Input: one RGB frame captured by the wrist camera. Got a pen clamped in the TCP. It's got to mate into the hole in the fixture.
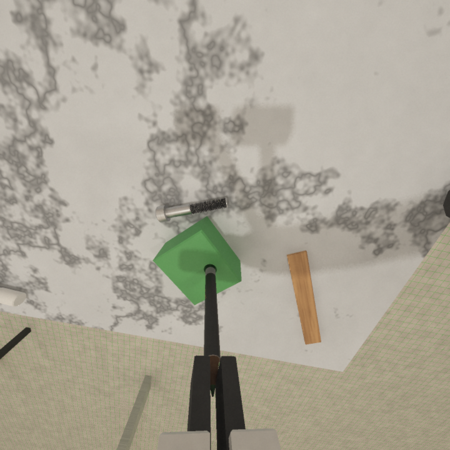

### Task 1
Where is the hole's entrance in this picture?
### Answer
[210, 269]

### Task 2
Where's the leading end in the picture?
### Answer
[210, 270]

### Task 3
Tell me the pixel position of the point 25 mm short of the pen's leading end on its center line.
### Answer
[210, 287]

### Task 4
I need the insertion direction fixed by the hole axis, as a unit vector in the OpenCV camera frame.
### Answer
[0.04, -0.38, 0.93]

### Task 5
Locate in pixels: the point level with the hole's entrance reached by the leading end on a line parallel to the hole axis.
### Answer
[210, 268]

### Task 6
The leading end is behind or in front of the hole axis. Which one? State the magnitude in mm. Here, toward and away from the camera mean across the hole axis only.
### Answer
in front, 1.0 mm

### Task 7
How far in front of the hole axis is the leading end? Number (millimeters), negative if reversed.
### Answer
1.0

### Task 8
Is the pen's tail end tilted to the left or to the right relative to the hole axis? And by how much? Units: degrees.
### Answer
right, 7°

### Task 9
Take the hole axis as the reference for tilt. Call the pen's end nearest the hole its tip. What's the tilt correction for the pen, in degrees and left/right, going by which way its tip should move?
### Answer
7° right
